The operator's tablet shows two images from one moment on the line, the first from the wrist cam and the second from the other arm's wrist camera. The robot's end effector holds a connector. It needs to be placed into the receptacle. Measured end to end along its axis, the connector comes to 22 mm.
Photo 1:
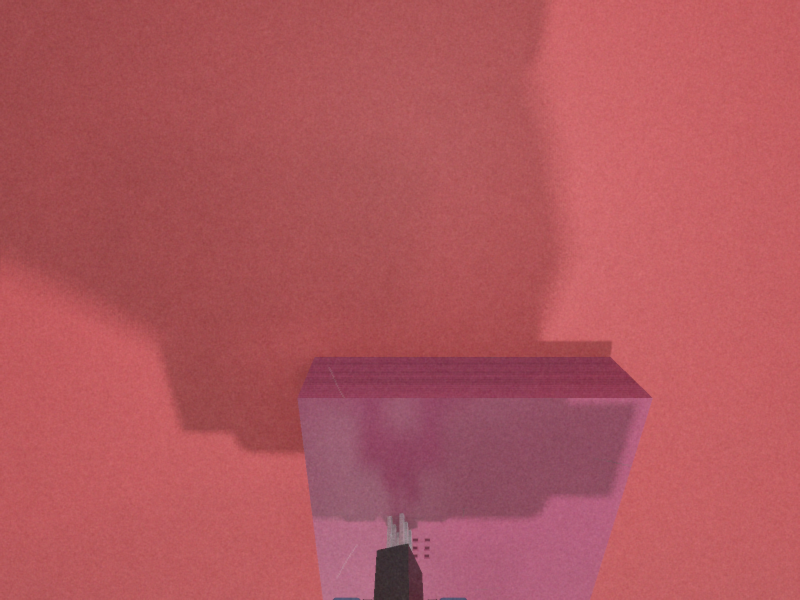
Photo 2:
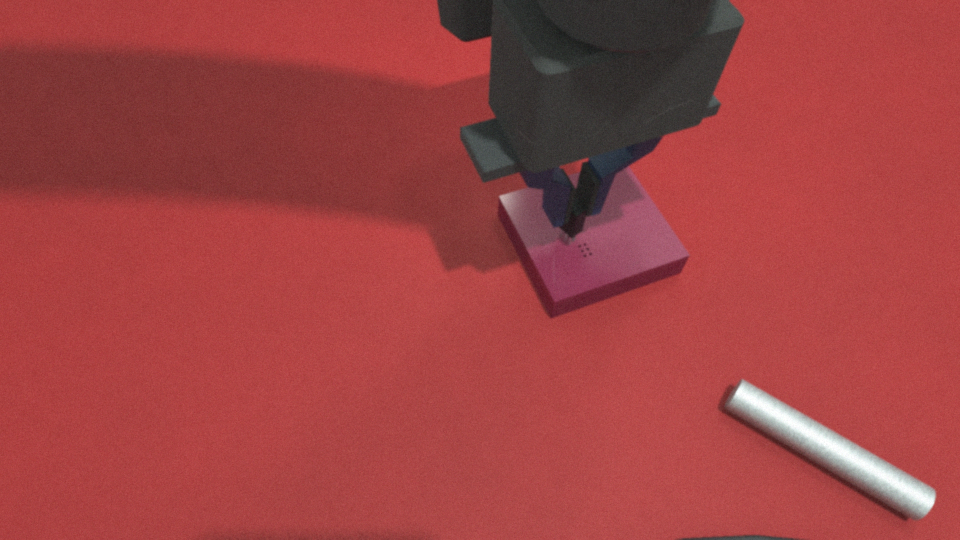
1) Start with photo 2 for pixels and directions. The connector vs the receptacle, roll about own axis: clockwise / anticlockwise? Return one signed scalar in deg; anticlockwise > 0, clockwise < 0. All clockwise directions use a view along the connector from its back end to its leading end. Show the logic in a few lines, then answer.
Across its leading end, its midline runs from [562, 234] to [572, 243]
Matched to the receptacle, that would run from [564, 233] to [570, 244]
So it's rolled about 19° anticlockwise
Final answer: 19

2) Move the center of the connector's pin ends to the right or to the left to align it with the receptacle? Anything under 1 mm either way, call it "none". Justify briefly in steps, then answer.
Leading end at [567, 238], receptacle at [585, 249]
Gap along the axis ≈ 0.2 mm
Pushed straight in, it lands at [567, 238]
Its miss has a component of 20.2 px to the left
Scale that way ≈ 2.42 px/mm
Offset = 20.2 / 2.42 = 8.3 mm
Final answer: Right

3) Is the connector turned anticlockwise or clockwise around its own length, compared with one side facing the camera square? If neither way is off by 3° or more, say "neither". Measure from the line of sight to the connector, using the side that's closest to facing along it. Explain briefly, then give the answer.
Across its leading end, its midline runs from [562, 234] to [572, 243]
Square to the camera, that would run from [560, 237] to [574, 240]
So it's rolled about 35° clockwise
Final answer: Clockwise

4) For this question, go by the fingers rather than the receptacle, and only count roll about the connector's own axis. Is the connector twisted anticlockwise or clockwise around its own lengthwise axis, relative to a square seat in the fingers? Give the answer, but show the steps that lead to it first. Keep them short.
Across its leading end, its midline runs from [562, 234] to [572, 243]
Square in the fingers, that would run from [564, 233] to [570, 244]
So it's rolled about 19° anticlockwise
Final answer: Anticlockwise

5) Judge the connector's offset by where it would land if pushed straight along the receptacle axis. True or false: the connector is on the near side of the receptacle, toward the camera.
False

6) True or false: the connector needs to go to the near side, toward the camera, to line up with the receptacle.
True

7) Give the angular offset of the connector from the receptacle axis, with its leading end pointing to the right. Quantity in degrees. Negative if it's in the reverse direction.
0
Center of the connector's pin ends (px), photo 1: [399, 524]
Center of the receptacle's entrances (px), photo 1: [421, 548]
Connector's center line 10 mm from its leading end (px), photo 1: [399, 576]
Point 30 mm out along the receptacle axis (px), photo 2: [597, 204]
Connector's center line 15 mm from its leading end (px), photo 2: [572, 216]
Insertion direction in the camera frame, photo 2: [-0.02, 0.54, 0.84]
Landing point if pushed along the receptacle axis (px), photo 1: [399, 523]
